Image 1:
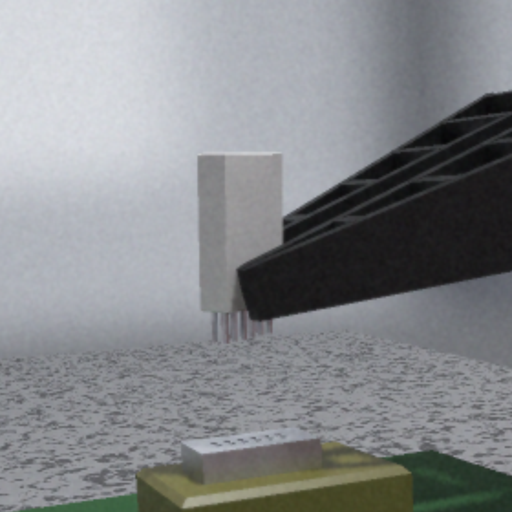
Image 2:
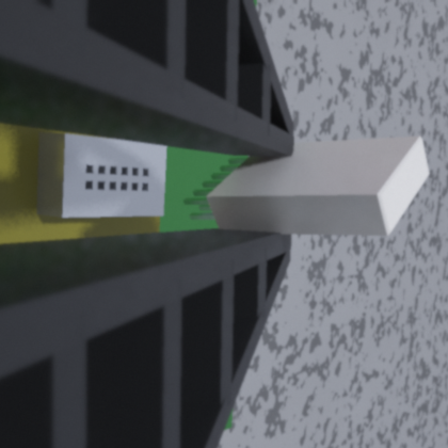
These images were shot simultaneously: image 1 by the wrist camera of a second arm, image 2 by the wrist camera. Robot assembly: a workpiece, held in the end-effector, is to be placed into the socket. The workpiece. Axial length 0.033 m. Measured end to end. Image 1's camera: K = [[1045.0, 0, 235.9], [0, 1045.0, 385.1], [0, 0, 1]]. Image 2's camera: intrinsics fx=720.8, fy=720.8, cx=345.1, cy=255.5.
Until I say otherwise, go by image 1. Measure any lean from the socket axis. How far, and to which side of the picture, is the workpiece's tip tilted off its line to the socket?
3° to the left
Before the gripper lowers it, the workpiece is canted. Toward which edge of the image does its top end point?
Right
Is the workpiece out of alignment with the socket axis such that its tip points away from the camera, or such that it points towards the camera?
away
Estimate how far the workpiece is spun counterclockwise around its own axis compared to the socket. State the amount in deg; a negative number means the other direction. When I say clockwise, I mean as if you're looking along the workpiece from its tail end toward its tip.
31
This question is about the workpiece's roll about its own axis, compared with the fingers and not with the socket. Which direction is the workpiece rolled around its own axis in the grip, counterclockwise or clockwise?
counterclockwise
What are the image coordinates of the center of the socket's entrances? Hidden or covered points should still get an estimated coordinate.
[249, 440]
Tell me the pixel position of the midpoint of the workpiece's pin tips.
[242, 337]
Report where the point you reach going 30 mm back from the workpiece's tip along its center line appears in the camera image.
[240, 168]
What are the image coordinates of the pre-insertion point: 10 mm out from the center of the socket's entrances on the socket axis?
[246, 386]
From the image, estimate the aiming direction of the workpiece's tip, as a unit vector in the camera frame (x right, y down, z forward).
[0.01, 0.98, 0.22]
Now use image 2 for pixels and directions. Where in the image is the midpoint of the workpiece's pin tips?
[211, 187]
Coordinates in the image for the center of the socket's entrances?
[118, 178]
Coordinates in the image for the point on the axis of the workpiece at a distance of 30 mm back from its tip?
[388, 184]
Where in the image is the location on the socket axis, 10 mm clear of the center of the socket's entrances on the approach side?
[165, 182]
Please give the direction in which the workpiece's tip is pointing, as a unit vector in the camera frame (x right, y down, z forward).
[-0.88, -0.03, 0.47]
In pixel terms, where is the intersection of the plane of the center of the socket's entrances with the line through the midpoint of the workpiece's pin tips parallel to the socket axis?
[119, 179]
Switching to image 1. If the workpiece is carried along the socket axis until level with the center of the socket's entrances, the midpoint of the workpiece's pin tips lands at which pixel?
[248, 439]
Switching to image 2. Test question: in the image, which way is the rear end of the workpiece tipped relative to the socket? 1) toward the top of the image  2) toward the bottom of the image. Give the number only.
1
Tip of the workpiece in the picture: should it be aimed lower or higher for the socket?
higher
